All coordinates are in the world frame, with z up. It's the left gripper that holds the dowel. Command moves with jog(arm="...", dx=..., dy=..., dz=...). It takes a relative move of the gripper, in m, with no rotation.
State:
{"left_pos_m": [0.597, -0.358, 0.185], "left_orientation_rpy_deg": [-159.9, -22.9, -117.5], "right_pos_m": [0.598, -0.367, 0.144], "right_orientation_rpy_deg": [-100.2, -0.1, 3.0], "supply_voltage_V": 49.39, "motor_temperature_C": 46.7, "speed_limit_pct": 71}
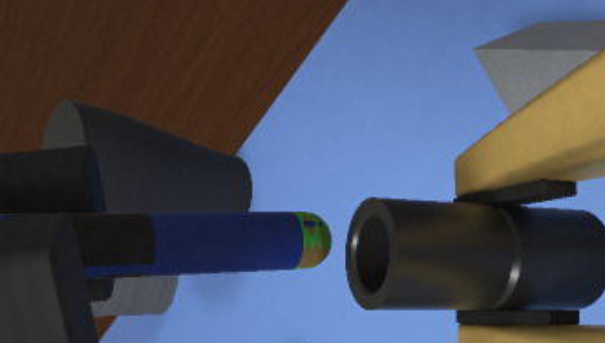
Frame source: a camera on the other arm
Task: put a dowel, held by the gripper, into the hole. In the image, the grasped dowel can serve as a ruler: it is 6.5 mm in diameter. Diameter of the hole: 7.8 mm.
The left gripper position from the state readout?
[0.597, -0.358, 0.185]
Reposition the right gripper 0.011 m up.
jog(arm="right", dx=0.000, dy=0.000, dz=0.011)
